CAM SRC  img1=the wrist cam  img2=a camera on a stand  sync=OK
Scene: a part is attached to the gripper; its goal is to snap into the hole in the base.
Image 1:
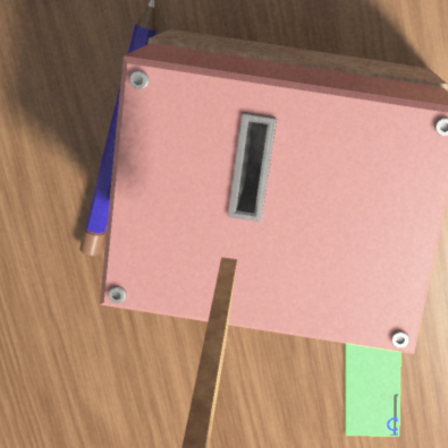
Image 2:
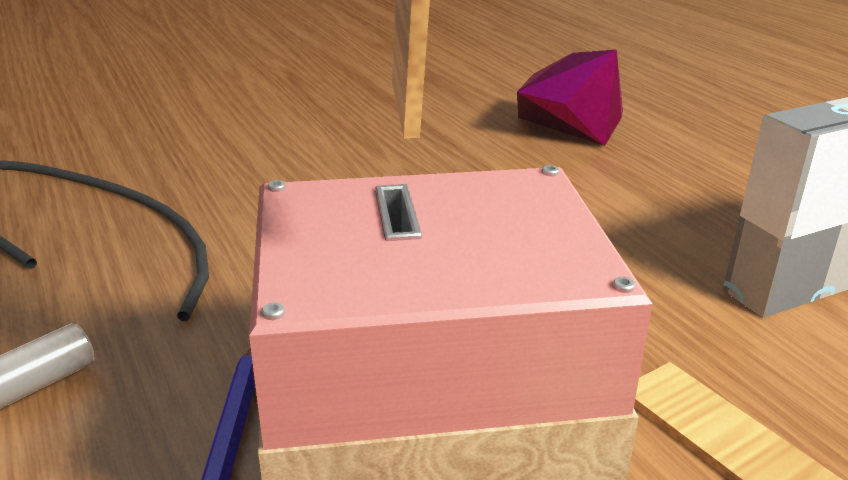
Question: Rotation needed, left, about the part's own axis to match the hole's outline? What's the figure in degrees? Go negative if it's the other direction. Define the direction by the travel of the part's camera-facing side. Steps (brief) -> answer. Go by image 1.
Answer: Across its tip, its midline runs from (215, 300) to (231, 302)
Matched to the hole, that would run from (215, 300) to (231, 302)
So it's rolled about 0°
Answer: 0
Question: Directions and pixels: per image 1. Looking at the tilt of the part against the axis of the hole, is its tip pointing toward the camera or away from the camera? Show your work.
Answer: If it were straight, the part would be seen about 27° from end-on
It's seen about 38° from end-on
Its rear end leans 38 - 27 = 11° away from the camera, so its tip points toward the camera
Answer: Toward
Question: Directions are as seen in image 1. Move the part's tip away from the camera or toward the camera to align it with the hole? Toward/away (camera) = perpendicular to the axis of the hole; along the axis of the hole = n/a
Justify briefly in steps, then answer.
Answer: Image 1: tip at (223, 301), hole at (251, 168)
Image 2: tip at (405, 110), hole at (397, 208)
Let g be the gap along the axis, d the offset away from image 1's camera, and s the offset to the right in image 1
s ≈ 2.5 mm
In image 1 it looks 31.5 mm out along the axis: 0.29 g + 0.96 d - 0.02 s = 31.5
In image 2 it looks 23.1 mm out along the axis: 0.88 g - 0.47 d - 0.01 s = 23.1
Solving: g = 37.7 mm, d = 21.5 mm
Answer: Toward
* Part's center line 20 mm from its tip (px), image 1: (212, 360)
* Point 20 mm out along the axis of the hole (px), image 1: (244, 190)
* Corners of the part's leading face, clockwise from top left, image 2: (392, 83), (406, 83), (419, 138), (403, 139)
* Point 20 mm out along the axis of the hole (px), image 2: (396, 142)
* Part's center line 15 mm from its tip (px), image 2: (408, 52)
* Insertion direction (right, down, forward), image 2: [-0.01, 0.86, 0.51]
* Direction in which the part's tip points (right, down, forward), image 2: [-0.06, 0.76, 0.65]
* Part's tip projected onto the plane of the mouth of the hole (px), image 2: (405, 247)
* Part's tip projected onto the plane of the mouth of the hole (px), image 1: (239, 240)
